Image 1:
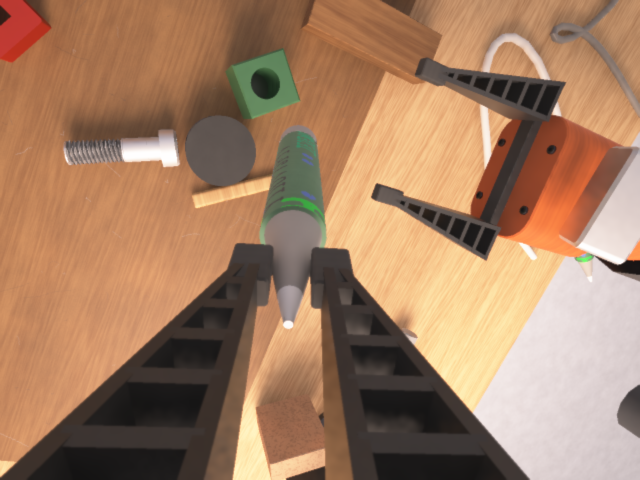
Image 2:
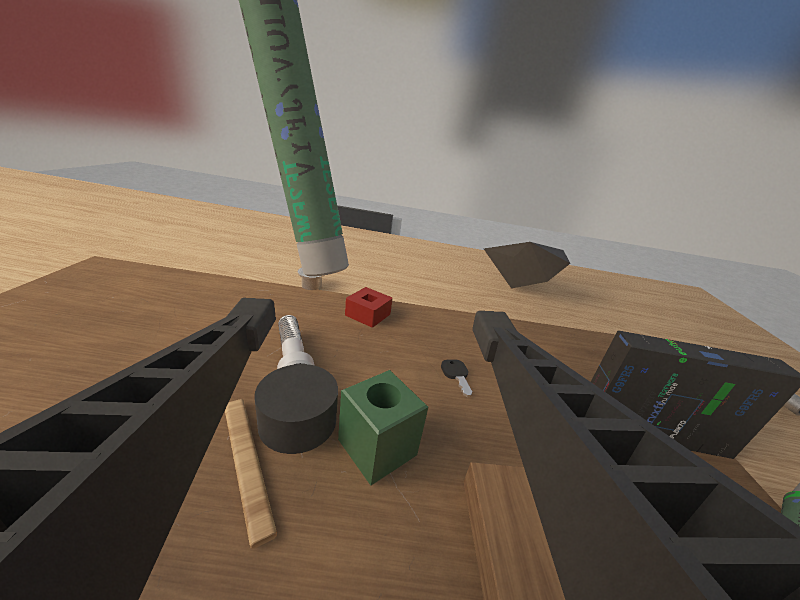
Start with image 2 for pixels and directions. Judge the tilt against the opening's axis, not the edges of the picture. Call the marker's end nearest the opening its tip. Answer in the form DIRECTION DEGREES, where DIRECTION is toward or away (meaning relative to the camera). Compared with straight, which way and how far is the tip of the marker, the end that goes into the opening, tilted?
toward 13
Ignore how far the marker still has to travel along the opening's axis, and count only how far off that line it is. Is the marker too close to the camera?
Yes.
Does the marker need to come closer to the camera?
No.
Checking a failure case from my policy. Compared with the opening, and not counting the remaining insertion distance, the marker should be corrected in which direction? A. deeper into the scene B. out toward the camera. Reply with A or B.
A
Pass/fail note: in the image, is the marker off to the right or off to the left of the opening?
Off to the left
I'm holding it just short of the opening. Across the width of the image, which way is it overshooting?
To the left.
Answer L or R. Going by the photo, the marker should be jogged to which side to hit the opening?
R
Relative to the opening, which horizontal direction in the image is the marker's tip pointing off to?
Right
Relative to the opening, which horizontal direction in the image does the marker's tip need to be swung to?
Left
